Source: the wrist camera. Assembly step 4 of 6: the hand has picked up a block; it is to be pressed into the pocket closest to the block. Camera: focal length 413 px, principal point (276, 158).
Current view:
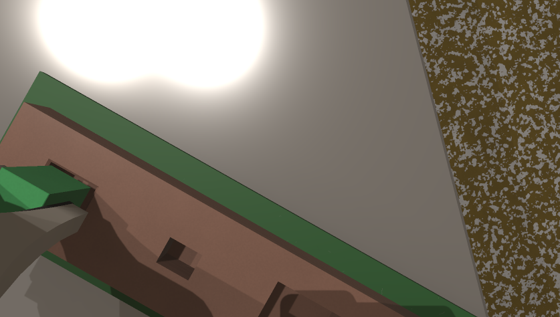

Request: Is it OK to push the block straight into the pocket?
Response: Yes. It's lined up and straight, so slide it straight in.
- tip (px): (63, 191)
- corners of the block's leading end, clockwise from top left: (51, 165), (91, 187), (74, 216), (35, 194)
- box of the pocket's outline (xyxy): [29, 161, 95, 223]
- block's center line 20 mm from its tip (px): (34, 195)
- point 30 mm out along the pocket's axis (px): (16, 200)
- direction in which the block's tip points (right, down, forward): [0.00, 0.00, 1.00]
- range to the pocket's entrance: 19.0 cm
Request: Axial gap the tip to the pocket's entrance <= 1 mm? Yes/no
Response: yes
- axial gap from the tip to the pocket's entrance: 0.2 mm
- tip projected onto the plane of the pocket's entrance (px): (63, 191)
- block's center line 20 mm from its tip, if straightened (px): (34, 195)
